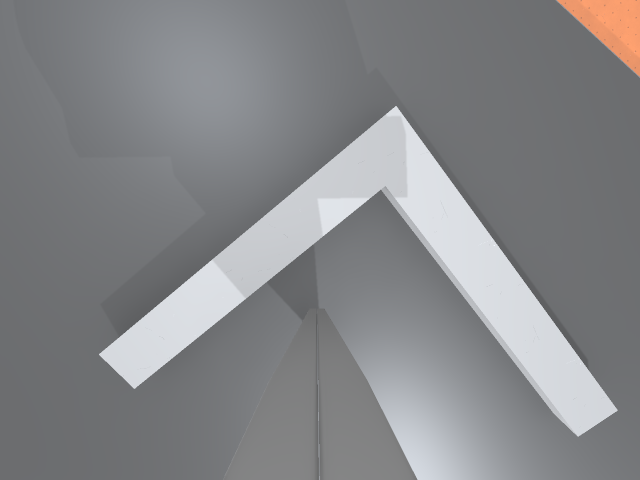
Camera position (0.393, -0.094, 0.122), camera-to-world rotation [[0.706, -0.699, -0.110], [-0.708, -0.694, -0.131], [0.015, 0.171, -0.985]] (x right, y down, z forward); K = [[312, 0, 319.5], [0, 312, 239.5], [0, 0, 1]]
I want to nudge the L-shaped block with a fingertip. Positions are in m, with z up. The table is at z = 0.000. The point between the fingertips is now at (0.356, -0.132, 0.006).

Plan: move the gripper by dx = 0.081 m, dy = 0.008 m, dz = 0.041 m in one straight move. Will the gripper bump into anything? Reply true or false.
false

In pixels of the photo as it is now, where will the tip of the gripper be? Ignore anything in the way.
(536, 149)

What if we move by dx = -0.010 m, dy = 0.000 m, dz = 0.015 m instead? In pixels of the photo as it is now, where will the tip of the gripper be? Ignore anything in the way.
(298, 359)

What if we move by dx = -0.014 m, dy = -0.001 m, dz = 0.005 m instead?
(293, 354)
